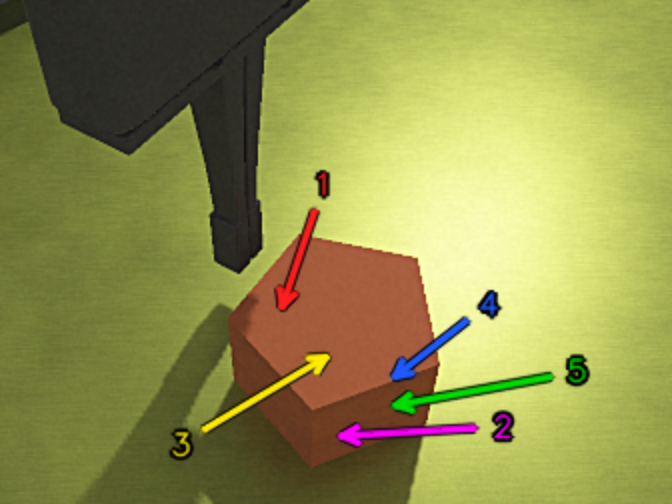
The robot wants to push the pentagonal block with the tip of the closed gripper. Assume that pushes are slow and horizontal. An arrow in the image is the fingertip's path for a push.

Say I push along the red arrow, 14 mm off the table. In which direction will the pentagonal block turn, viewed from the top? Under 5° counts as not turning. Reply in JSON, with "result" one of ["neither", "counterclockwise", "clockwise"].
{"result": "counterclockwise"}
